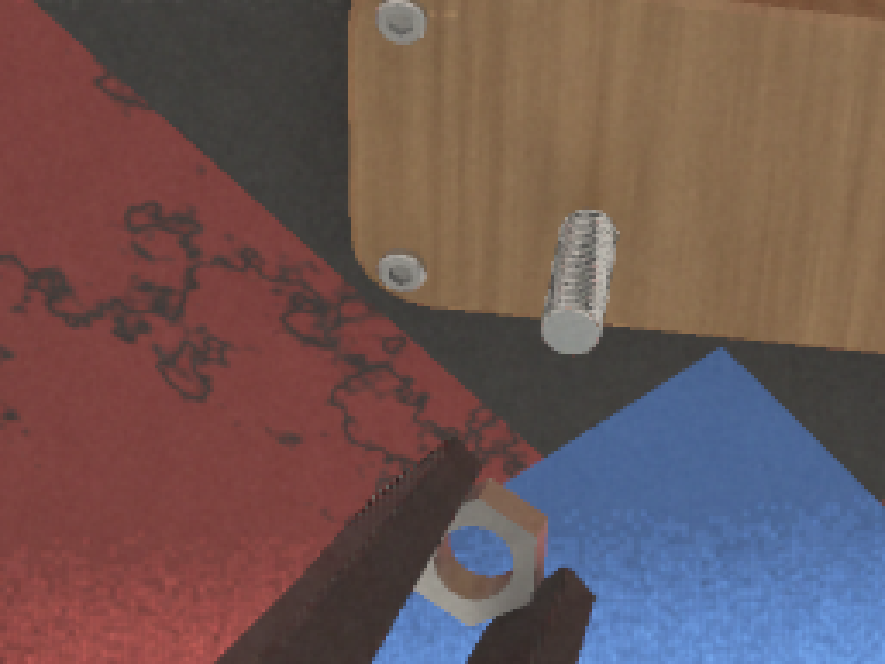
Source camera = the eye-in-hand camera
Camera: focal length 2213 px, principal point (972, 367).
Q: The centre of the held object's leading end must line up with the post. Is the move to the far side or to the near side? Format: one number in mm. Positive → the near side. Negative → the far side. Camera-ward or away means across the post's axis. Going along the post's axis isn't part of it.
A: -7

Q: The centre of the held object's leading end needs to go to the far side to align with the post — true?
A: Yes

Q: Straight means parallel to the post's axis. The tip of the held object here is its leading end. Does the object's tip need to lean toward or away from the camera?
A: It needs to lean toward the camera.

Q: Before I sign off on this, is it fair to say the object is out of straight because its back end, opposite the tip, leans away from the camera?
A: No

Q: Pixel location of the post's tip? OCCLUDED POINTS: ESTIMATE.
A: (570, 332)

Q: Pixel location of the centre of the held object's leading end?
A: (487, 539)

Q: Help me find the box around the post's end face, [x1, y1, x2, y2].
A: [540, 308, 600, 356]

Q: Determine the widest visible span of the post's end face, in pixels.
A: 60 px

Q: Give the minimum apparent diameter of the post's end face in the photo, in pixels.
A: 47 px

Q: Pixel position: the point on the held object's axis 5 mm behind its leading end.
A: (474, 562)

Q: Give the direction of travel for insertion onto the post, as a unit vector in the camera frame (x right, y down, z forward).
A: [-0.03, -0.61, 0.80]

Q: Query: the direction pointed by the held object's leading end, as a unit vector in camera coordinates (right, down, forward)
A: [0.00, -0.29, 0.96]

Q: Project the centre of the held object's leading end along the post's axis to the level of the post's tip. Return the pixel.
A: (545, 270)
